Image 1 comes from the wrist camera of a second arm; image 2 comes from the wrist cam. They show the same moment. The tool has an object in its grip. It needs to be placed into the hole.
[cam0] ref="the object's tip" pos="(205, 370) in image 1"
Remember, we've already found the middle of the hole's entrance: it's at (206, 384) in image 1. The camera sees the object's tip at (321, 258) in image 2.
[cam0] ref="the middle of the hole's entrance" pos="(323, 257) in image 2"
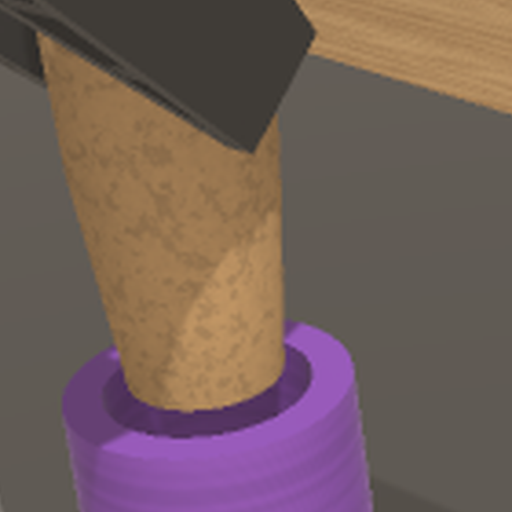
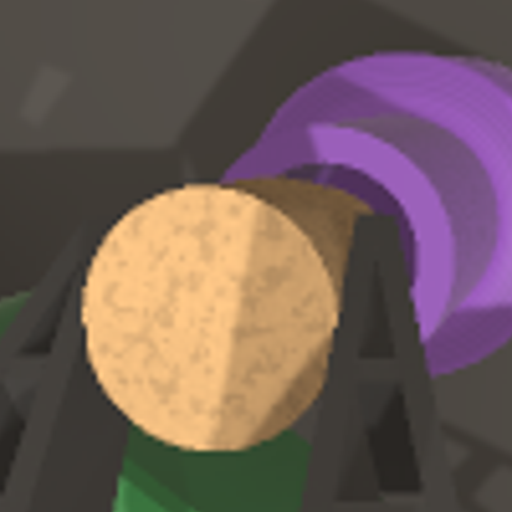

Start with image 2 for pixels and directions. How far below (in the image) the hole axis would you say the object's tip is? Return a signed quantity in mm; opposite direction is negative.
-0.1
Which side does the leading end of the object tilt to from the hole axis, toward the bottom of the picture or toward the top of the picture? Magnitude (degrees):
0°
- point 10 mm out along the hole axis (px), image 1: (189, 277)
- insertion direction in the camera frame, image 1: [0.16, 0.93, 0.32]
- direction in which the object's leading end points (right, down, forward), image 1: [0.16, 0.93, 0.32]
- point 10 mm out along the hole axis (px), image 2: (300, 270)
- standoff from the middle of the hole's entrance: 1.2 mm
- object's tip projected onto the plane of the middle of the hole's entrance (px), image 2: (323, 256)
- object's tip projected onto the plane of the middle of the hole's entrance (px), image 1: (207, 383)
